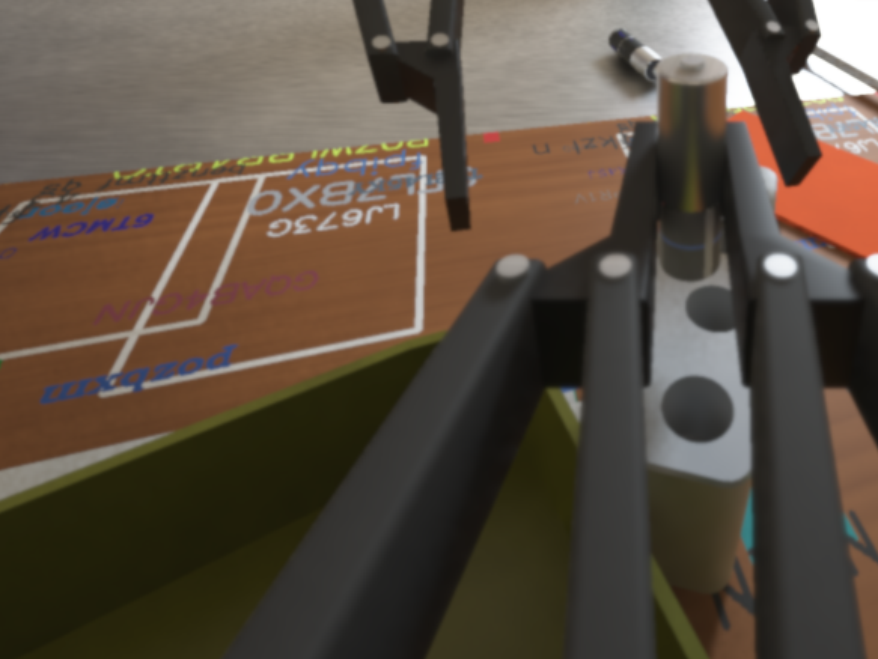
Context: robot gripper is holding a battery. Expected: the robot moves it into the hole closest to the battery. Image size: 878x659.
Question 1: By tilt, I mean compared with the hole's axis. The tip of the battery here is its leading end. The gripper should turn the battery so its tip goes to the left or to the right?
So the tip goes to the left.
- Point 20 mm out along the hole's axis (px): [724, 244]
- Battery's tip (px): [689, 260]
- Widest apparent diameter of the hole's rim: 62 px
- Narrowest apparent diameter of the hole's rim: 46 px
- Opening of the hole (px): [715, 308]
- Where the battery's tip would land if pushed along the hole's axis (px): [684, 305]
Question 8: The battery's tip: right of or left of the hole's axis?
Left
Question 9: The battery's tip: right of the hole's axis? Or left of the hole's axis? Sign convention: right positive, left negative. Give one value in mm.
-7
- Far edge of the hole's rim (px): [717, 285]
